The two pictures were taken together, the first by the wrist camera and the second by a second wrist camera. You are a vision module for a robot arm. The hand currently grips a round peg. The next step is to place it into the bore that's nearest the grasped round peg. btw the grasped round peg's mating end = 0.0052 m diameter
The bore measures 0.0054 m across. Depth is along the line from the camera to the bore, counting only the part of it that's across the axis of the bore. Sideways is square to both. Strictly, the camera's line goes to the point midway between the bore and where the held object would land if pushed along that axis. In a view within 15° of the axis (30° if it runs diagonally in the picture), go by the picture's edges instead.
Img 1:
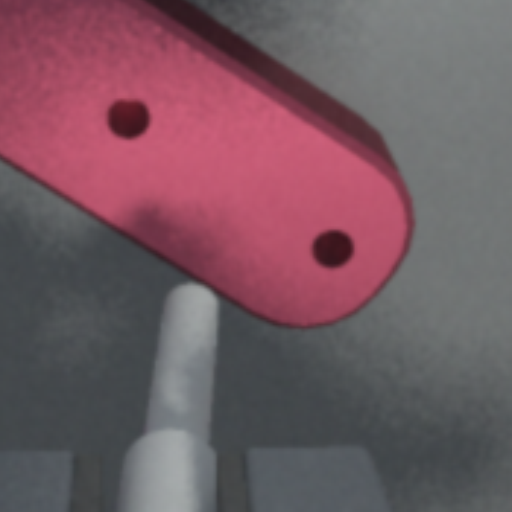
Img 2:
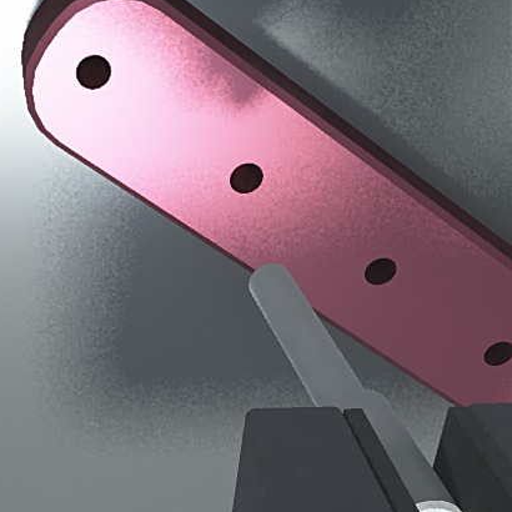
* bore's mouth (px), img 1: (128, 118)
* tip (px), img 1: (191, 308)
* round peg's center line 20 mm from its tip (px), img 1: (178, 421)
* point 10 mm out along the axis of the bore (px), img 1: (127, 148)
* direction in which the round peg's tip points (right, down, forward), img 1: [0.09, -0.34, 0.94]
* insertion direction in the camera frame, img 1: [0.01, -0.34, 0.94]
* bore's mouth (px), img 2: (246, 178)
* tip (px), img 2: (269, 281)
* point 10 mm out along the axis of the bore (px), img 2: (260, 207)
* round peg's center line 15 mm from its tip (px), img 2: (310, 349)
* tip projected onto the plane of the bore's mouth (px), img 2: (210, 149)
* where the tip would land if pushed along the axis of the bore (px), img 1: (181, 156)

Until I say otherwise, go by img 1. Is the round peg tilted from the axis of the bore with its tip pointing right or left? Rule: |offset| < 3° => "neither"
right

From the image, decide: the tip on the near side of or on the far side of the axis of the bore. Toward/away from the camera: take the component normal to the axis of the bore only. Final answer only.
far side

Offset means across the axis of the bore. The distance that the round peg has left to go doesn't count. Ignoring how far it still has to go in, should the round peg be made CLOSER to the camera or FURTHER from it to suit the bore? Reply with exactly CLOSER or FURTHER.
CLOSER

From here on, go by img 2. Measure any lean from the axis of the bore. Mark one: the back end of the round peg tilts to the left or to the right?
right

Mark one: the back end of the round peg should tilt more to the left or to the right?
left
